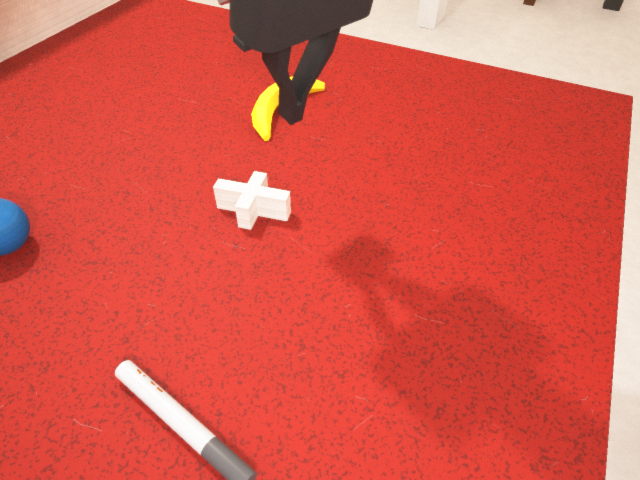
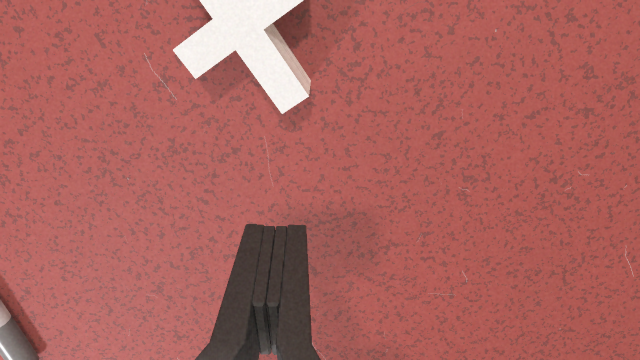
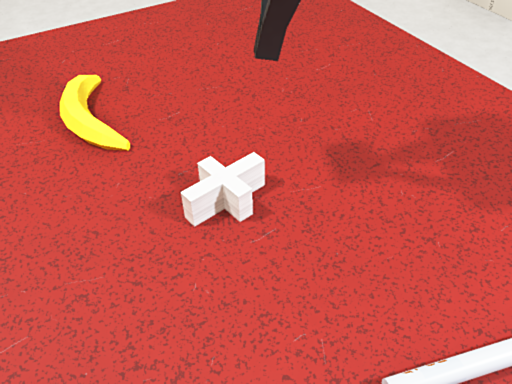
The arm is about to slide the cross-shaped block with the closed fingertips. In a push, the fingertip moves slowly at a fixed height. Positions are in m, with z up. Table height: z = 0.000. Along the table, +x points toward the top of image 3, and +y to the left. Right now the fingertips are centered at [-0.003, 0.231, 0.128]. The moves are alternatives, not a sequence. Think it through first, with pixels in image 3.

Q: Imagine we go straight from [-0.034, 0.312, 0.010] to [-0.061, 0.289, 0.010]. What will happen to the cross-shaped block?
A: Center of mass: [225, 188]
Path: [175, 195] to [199, 216]
Looking along the push, its line passes 0.035 m right of the center of mass.
Pushing on the right turns it counterclockwise.
Answer: It slides, and turns counterclockwise by about 35° (seen from above).

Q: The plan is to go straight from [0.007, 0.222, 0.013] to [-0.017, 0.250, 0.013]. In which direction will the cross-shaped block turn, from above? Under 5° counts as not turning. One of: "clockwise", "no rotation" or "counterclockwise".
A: Center of mass: [225, 188]
Path: [275, 161] to [245, 178]
Looking along the push, its line passes 0.001 m left of the center of mass.
That leaves almost no lever to turn it.
Answer: no rotation

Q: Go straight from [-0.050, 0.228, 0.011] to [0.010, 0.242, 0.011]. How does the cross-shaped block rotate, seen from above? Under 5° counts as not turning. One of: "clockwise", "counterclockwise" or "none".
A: Center of mass: [225, 188]
Path: [270, 205] to [254, 161]
Looking along the push, its line passes 0.035 m right of the center of mass.
Pushing on the right turns it counterclockwise.
Answer: counterclockwise

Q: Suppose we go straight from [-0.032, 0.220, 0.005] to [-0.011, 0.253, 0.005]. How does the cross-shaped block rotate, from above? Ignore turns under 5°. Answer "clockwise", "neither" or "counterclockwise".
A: Center of mass: [225, 188]
Path: [278, 195] to [242, 180]
Looking along the push, its line passes 0.026 m right of the center of mass.
Pushing on the right turns it counterclockwise.
Answer: counterclockwise
